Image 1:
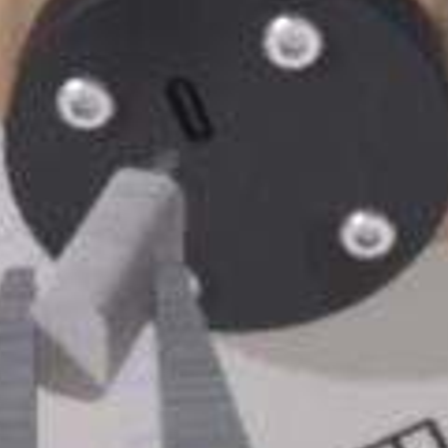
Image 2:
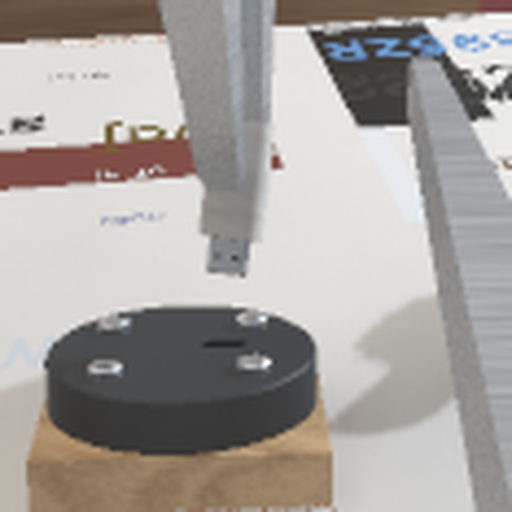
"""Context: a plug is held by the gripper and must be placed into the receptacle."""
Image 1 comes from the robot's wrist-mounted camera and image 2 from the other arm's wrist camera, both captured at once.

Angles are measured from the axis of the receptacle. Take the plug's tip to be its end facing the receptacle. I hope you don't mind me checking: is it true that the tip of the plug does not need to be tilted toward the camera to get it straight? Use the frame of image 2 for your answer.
Yes
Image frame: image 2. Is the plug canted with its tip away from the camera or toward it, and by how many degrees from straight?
Tip toward the camera, 14°
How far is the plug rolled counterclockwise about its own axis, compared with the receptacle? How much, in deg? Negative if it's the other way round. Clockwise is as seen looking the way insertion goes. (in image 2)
-21
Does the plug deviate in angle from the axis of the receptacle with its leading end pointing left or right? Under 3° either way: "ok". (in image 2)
Left
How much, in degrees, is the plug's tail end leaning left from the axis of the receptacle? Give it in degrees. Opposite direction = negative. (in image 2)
-8
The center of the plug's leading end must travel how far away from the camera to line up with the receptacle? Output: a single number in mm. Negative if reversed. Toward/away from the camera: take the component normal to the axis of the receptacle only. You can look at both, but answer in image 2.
-1.2
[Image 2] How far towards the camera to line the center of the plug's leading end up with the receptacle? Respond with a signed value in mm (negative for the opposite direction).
1.2
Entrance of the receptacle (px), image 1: x=189, y=111
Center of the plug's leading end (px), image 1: x=171, y=182
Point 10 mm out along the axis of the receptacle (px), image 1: x=185, y=164
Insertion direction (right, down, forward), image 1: [0.05, -0.63, 0.78]
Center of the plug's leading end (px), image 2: x=226, y=274
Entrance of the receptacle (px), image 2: x=224, y=344
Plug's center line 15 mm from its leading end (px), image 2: x=235, y=196
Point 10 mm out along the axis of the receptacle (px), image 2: x=222, y=294
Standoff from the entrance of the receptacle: 13.7 mm
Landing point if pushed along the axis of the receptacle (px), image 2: x=228, y=341
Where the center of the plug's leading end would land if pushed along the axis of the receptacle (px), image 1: x=177, y=109
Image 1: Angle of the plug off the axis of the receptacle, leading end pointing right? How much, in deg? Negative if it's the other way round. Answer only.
16
